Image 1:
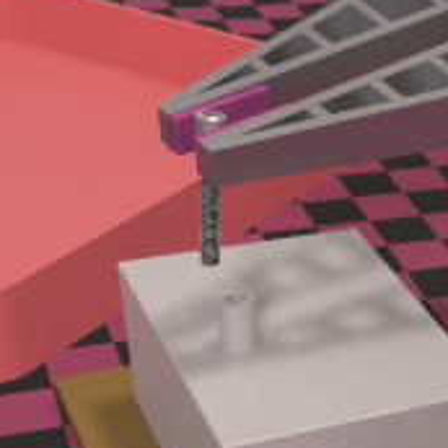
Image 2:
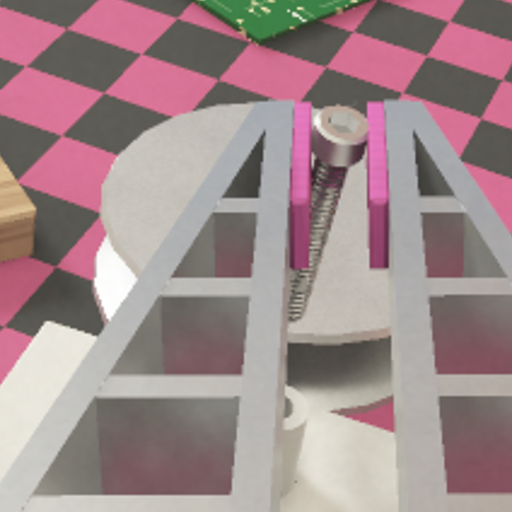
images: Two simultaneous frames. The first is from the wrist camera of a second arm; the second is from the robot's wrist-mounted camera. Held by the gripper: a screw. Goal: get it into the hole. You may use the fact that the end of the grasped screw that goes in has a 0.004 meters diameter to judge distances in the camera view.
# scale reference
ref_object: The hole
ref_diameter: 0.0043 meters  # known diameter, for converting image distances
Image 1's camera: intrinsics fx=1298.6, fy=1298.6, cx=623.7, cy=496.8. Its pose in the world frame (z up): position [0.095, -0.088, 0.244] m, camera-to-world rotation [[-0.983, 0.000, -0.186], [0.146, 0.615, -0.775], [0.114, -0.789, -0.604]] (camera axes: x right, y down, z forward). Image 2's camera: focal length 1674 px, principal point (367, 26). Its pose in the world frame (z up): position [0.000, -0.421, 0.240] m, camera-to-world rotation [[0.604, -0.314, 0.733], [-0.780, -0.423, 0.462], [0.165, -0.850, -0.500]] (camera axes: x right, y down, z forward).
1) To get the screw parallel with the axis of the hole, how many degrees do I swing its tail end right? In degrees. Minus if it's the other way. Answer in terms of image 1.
-5
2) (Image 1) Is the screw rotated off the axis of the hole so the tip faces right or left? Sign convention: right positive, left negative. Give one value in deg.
-5
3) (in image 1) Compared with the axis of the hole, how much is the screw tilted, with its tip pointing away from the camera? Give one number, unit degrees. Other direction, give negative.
-7
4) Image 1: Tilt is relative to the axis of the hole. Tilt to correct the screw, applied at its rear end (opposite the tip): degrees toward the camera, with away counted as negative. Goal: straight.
7°
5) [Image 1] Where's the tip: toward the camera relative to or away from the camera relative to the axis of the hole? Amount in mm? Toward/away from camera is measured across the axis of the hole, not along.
toward, 2.9 mm
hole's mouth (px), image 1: (235, 298)
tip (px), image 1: (209, 263)
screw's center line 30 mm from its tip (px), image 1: (210, 117)
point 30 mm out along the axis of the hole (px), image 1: (225, 165)
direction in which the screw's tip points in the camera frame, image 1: [-0.16, 0.86, 0.49]
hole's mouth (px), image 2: (276, 406)
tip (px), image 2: (288, 311)
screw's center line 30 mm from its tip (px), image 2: (342, 127)
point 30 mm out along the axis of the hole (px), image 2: (314, 205)
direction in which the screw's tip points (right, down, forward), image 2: [-0.22, 0.77, 0.60]
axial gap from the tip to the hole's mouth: 10.0 mm
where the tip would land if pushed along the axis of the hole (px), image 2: (276, 374)
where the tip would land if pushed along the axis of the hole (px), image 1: (213, 306)
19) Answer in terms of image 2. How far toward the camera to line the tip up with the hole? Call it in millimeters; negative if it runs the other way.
5.4
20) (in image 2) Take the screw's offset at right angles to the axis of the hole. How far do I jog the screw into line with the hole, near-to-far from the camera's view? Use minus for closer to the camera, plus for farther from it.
-5.4 mm
